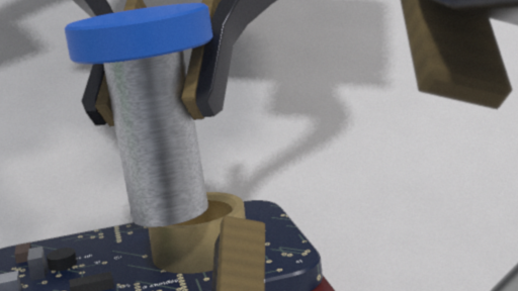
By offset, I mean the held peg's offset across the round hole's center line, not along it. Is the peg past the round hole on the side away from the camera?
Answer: No
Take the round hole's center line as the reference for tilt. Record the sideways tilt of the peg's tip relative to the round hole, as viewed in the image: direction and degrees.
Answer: Right, 1.8°
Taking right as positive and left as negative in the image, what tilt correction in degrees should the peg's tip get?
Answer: -1.8°
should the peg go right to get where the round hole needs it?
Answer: yes
